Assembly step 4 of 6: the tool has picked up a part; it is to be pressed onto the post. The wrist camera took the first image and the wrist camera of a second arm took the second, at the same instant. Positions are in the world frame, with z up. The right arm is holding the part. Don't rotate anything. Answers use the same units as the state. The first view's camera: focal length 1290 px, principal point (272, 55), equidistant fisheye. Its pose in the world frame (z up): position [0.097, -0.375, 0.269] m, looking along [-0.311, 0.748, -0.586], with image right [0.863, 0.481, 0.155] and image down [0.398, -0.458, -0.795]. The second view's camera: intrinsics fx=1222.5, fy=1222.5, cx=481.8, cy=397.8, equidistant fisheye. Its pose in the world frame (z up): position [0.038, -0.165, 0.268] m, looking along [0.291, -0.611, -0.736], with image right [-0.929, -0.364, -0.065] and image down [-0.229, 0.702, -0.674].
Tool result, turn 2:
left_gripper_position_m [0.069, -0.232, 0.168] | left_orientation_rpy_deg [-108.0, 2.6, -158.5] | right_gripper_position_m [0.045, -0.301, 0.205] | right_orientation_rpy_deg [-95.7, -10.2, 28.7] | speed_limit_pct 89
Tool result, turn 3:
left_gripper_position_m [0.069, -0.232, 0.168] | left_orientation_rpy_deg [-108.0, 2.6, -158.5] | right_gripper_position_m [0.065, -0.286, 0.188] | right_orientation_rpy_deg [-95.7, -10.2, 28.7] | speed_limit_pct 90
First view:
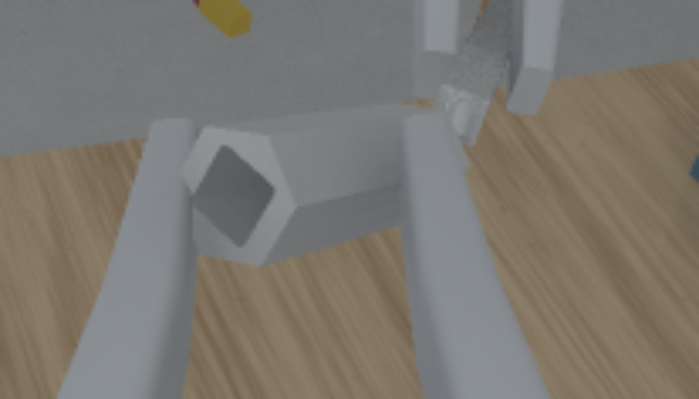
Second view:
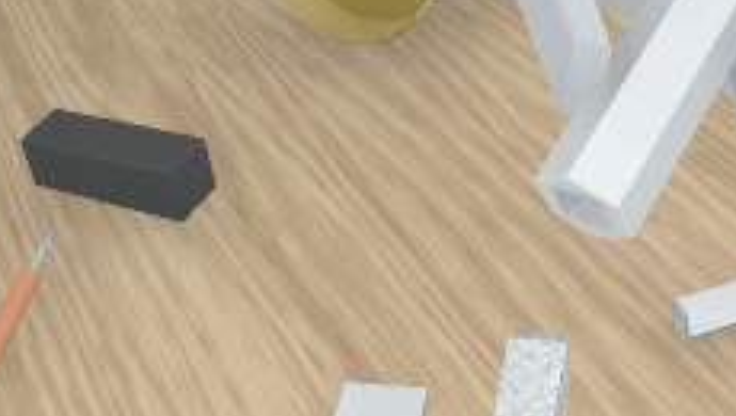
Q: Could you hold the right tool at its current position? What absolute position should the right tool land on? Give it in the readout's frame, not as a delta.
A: [0.065, -0.286, 0.188]
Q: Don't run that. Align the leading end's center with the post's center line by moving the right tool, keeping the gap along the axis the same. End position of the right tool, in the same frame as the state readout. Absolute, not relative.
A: [0.067, -0.286, 0.188]
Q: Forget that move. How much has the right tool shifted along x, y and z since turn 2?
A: [0.020, 0.015, -0.017]
